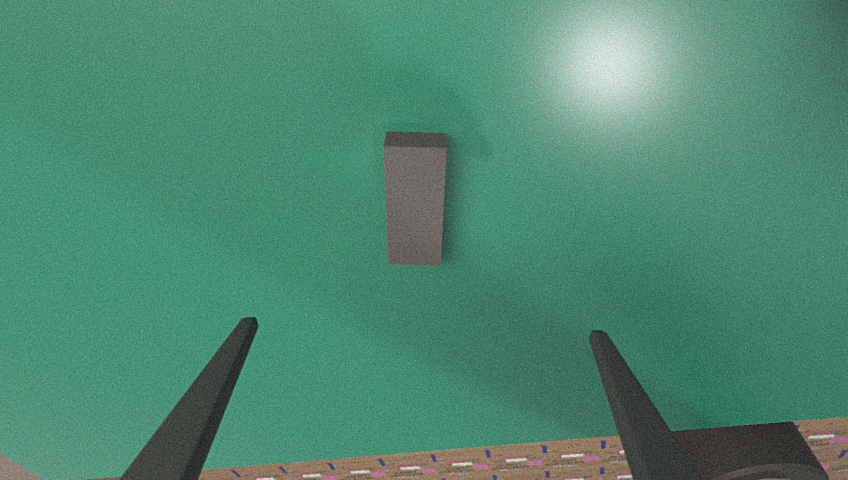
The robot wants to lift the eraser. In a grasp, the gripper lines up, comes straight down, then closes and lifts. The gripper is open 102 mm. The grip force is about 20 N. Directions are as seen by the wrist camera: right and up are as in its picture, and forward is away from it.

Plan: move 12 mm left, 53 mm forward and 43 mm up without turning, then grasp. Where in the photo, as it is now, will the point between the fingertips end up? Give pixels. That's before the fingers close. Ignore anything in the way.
(395, 201)

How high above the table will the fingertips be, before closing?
7 mm

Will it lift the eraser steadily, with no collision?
Yes.

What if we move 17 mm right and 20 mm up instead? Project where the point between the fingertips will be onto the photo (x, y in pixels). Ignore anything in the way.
(478, 263)

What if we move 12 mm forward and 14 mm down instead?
(423, 362)

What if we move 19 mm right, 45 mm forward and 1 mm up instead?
(469, 304)

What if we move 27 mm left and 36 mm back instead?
(304, 359)

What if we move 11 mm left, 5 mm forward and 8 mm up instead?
(388, 299)

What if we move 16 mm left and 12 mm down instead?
(369, 365)
